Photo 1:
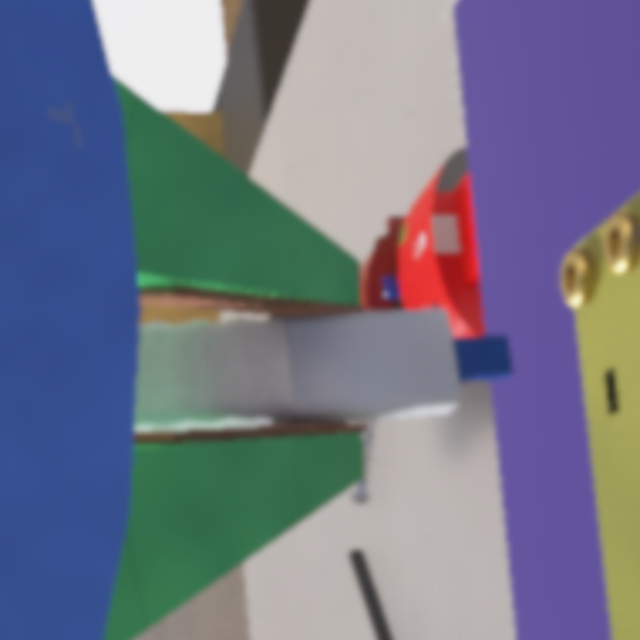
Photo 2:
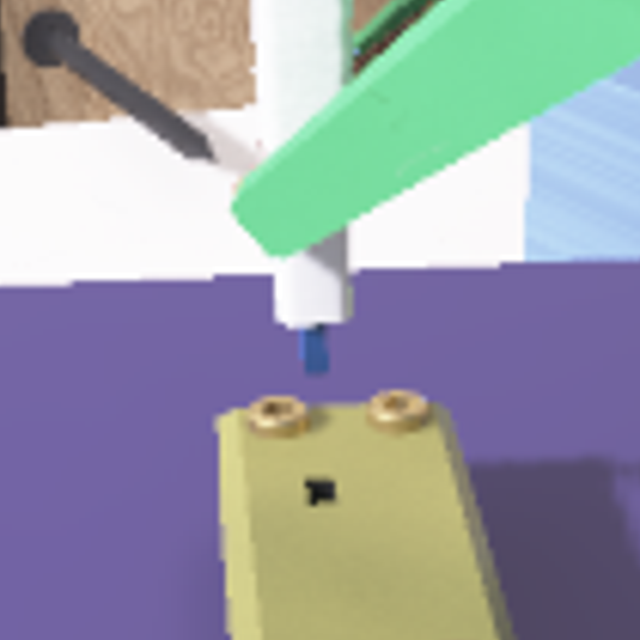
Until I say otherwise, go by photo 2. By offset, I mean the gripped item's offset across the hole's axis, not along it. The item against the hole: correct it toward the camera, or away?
toward the camera

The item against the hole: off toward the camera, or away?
away

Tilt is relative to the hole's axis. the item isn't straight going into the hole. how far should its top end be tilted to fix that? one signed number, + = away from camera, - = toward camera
+3.2°

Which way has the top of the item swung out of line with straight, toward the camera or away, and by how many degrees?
Toward the camera, 3.2°

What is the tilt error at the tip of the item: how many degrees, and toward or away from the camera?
3.2° away from the camera
